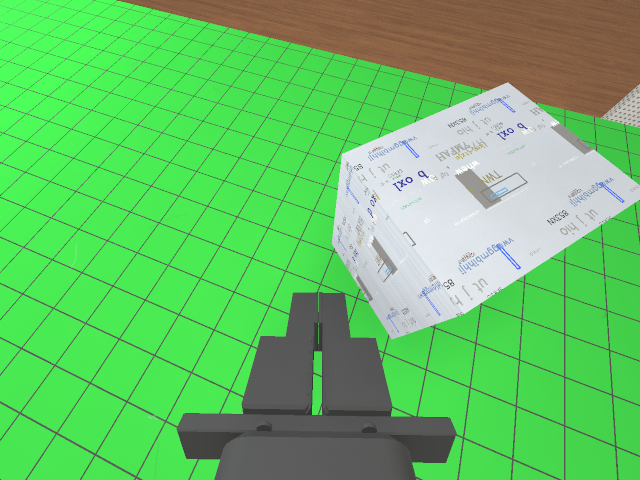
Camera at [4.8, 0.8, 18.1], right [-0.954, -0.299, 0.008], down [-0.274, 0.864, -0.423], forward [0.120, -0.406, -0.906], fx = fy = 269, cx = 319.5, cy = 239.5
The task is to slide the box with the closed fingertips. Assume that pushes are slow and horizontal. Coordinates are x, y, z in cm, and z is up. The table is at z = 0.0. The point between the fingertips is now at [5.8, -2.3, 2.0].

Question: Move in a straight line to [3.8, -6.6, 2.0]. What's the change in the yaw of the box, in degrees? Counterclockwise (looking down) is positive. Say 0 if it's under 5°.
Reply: -7
